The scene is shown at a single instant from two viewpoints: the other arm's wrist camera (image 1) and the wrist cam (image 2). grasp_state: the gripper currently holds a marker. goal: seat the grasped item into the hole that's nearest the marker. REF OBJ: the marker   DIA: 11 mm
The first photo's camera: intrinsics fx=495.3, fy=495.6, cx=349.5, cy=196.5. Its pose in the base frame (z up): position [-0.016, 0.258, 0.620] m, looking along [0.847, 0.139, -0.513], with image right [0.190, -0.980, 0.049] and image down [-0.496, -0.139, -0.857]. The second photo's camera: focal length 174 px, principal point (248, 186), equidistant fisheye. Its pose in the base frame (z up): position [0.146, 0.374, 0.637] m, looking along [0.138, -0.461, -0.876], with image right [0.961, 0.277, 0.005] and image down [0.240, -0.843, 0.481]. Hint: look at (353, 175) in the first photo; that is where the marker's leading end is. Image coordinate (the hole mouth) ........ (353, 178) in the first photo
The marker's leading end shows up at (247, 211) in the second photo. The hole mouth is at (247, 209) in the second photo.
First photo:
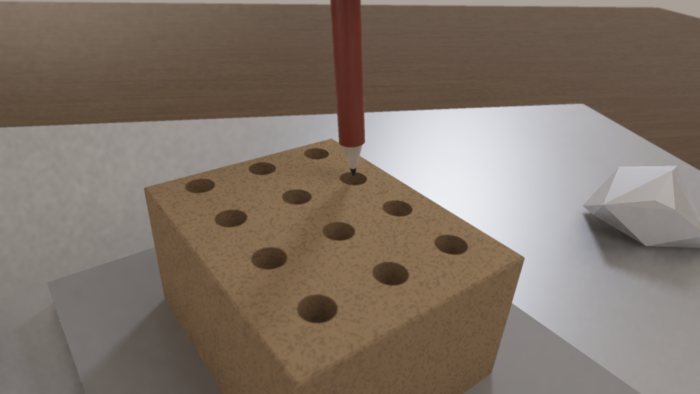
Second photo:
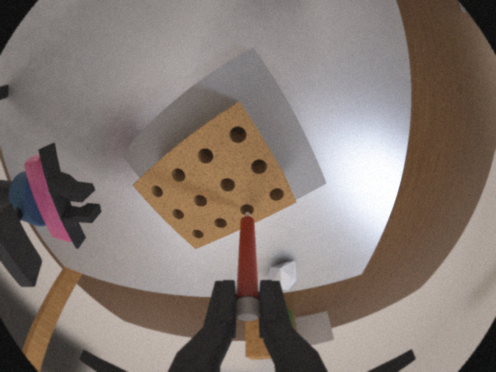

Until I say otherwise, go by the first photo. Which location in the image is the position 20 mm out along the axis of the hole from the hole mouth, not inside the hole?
(355, 136)

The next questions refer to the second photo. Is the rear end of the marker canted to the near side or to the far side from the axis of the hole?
Near side

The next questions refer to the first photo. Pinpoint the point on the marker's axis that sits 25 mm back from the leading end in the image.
(351, 121)

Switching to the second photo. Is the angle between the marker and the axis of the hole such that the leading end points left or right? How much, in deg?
0.1 deg right

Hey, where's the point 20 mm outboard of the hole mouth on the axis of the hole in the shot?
(247, 225)

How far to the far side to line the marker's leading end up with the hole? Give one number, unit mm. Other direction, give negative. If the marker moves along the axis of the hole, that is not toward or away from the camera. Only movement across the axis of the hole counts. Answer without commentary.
-0.1

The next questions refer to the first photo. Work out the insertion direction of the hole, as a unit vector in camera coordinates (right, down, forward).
[-0.05, 0.86, 0.51]

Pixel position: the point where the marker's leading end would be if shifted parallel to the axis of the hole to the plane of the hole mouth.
(353, 178)

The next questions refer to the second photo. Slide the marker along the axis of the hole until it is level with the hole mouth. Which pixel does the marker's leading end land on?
(247, 210)
